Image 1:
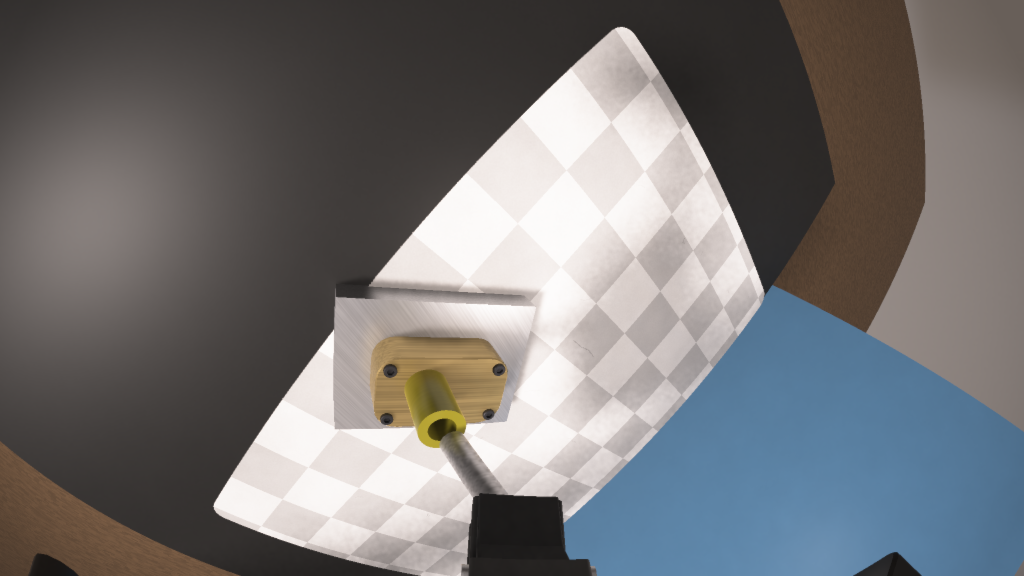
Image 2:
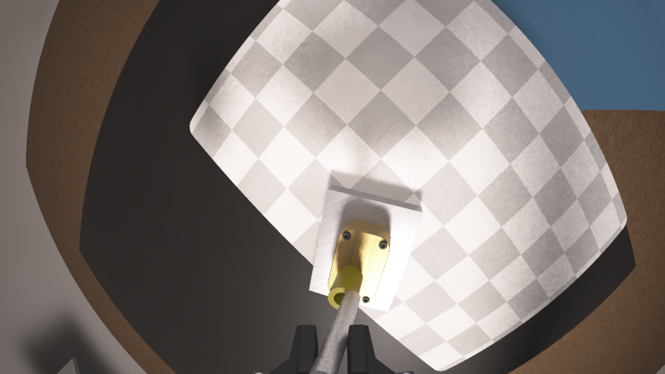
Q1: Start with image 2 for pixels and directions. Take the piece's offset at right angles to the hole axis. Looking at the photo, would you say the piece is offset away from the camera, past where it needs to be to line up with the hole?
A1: No
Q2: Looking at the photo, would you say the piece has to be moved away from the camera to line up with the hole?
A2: Yes
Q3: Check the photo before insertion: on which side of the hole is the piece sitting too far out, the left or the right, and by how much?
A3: The right, 5.4 mm
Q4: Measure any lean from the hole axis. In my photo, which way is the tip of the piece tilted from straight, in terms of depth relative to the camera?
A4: Away from the camera
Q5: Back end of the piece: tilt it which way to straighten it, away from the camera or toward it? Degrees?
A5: Away from the camera, 9°
